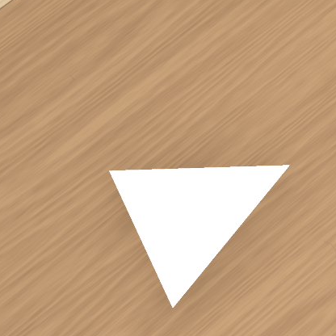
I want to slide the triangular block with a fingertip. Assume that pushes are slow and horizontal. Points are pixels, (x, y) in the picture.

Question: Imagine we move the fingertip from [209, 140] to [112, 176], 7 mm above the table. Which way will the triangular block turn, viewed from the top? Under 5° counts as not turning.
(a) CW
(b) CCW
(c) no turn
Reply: b
